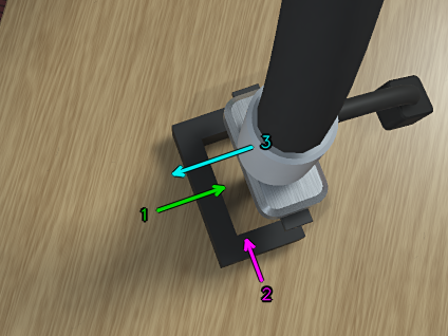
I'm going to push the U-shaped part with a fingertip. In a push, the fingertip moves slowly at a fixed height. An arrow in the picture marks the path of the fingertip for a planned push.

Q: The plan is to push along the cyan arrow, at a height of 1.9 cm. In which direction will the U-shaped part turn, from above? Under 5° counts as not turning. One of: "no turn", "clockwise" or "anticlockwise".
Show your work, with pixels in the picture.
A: The push goes from (251, 147) to (174, 173).
In the picture, it goes mostly left.
The center of mass is at (225, 187).
The push's line passes above the center of mass.
Pushing left, above the center of mass, turns it counterclockwise.
Answer: anticlockwise
